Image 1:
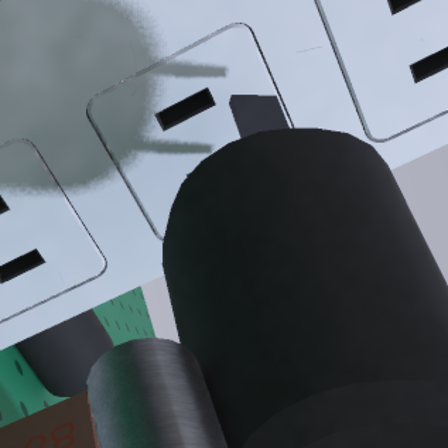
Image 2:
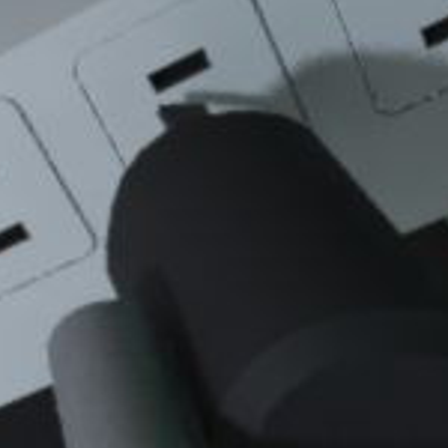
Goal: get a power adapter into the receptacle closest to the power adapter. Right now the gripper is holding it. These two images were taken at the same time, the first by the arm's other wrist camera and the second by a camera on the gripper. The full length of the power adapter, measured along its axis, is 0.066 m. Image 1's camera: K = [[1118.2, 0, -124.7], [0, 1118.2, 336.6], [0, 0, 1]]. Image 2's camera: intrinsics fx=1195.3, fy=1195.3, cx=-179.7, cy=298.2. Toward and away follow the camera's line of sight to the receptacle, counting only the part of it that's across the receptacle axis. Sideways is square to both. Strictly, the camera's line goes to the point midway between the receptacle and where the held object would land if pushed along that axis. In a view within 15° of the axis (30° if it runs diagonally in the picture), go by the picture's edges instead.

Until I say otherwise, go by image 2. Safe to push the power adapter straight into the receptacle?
Not yet. Tilt the power adapter's rear end 4° to the left, pivoting on its tip. Twist it 32° anticlockwise, as seen from its rear end. Shift the power adapter 5.3 mm to the right and 1.6 mm nearer to the camera. Then slide it straight in.
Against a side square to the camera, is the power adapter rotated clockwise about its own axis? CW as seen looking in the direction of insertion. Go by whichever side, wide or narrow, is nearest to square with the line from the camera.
Yes
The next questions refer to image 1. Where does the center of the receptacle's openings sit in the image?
[200, 140]
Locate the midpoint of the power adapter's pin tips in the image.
[241, 135]
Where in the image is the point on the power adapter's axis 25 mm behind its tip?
[280, 247]
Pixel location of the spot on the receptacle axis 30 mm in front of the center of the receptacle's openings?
[257, 264]
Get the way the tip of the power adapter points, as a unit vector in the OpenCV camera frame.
[0.03, -0.70, 0.71]
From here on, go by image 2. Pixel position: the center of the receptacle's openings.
[196, 106]
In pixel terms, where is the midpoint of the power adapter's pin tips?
[172, 149]
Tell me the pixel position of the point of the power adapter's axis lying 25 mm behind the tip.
[228, 240]
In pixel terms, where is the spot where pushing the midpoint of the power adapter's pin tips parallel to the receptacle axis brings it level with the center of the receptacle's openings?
[164, 131]
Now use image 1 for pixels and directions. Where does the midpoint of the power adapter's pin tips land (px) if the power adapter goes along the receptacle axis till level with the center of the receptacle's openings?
[231, 116]
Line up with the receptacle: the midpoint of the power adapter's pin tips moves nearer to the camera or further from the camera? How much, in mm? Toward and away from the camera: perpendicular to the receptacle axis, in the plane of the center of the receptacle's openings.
1.4 mm further
